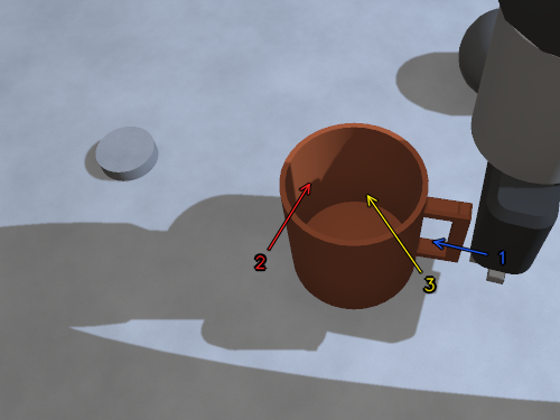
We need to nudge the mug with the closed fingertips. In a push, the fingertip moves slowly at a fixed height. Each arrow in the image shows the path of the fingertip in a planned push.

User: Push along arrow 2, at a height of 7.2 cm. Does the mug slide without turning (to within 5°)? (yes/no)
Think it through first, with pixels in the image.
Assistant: The push goes from [268, 249] to [309, 184].
In the image, it goes mostly up.
The center of mass is at [362, 226]. Projected to the push's height, it's at [363, 197].
The push's line passes left of the center of mass.
Pushing up, left of the center of mass, turns it clockwise.
Answer: no
